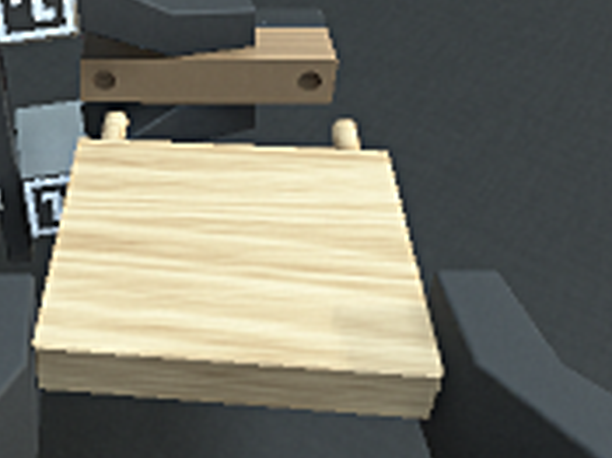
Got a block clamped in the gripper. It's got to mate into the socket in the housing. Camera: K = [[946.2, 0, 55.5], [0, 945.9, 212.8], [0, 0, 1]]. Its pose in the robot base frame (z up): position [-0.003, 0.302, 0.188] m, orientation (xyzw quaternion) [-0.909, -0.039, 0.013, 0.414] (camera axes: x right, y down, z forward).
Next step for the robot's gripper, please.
Tilt the block's rear end 3.3 degrees right, pivoting on its leading end. Shift the block 0.0034 m left and 0.0019 m away from the camera. Then slide it straight in.

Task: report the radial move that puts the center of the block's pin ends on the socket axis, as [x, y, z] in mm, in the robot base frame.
[-3.0, -0.2, -2.5]

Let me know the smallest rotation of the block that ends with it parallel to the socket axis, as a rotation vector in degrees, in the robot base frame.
[0, 0, 3]

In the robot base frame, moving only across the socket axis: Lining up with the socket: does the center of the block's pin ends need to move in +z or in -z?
-z

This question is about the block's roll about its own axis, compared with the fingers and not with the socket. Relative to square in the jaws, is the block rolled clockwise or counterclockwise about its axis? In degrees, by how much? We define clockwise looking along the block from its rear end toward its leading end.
0.0 degrees
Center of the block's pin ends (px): [227, 123]
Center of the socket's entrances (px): [205, 81]
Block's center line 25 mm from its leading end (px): [228, 200]
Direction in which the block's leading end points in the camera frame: [0.14, -0.60, 0.79]
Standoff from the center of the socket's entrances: 0.0205 m
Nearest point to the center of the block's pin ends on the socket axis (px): [210, 133]
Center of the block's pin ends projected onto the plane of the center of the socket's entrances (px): [221, 71]
